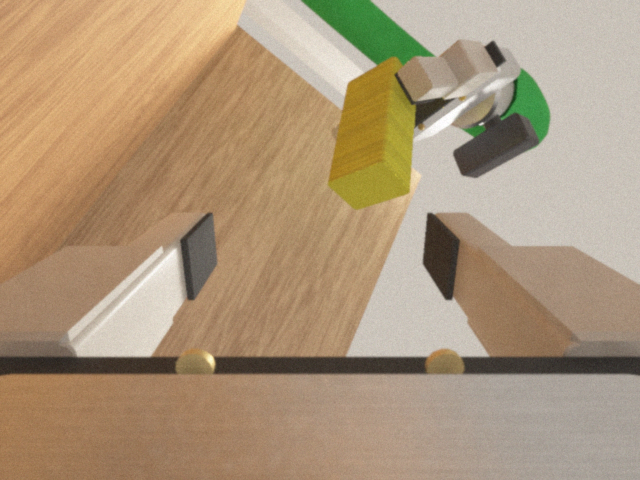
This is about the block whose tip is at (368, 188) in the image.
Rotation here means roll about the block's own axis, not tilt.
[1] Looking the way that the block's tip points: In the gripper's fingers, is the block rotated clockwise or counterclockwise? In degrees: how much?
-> counterclockwise, 12.2 degrees
